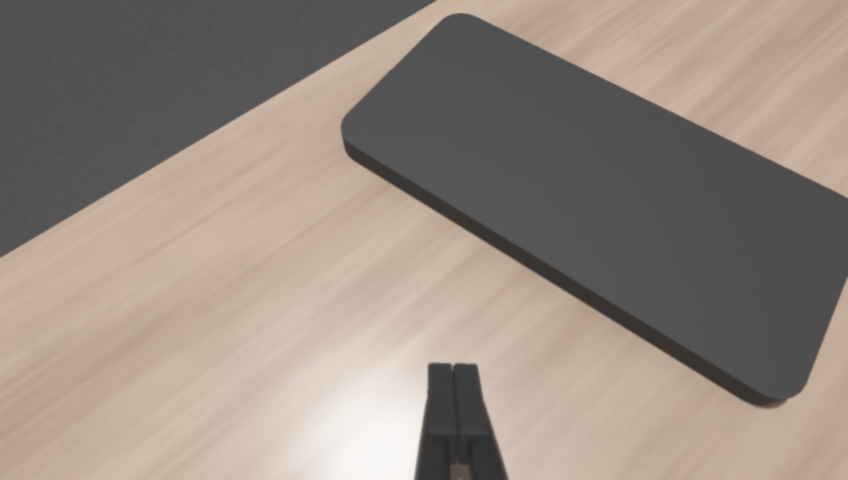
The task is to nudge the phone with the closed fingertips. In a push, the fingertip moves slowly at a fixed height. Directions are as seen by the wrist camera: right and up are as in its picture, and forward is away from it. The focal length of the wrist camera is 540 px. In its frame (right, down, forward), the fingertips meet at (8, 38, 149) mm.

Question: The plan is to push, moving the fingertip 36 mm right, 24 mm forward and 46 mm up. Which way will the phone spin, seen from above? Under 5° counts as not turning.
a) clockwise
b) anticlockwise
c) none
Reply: c

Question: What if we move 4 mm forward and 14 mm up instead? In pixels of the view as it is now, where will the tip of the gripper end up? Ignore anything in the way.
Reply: (451, 324)

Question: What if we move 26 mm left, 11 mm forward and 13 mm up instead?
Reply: (363, 324)
